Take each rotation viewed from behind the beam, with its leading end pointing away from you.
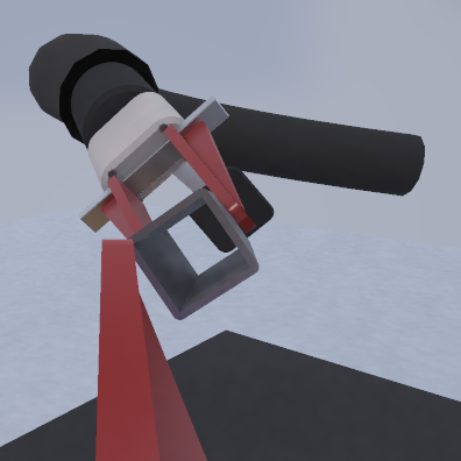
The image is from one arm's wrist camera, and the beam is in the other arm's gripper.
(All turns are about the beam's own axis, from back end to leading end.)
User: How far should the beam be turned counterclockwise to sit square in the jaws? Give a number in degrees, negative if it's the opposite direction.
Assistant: -5
